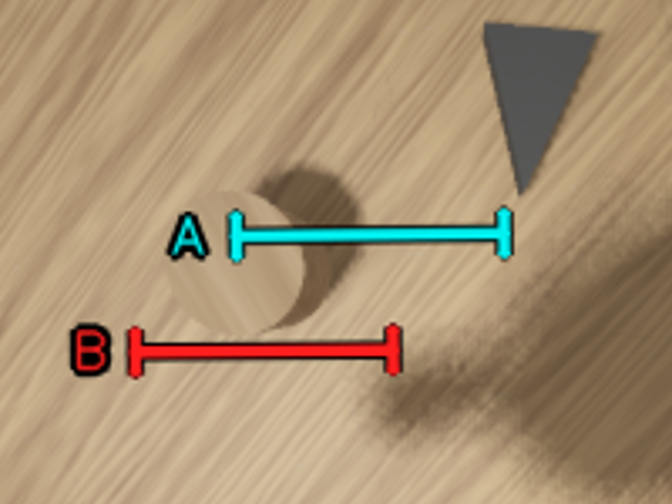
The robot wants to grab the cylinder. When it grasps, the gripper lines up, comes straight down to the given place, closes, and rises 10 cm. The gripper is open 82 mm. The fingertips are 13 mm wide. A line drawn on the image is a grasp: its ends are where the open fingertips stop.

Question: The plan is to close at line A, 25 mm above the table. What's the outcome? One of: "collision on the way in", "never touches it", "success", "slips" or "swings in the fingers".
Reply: collision on the way in
